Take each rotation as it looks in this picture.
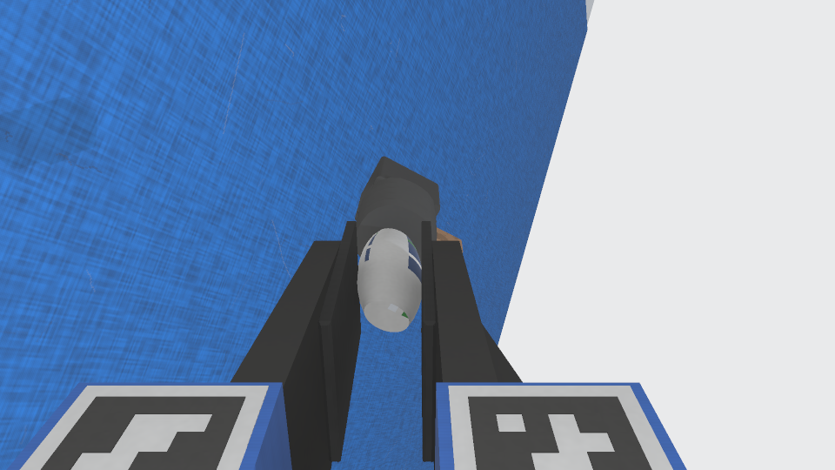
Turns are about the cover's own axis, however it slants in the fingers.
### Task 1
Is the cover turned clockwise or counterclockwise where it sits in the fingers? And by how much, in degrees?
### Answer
Clockwise, 29°
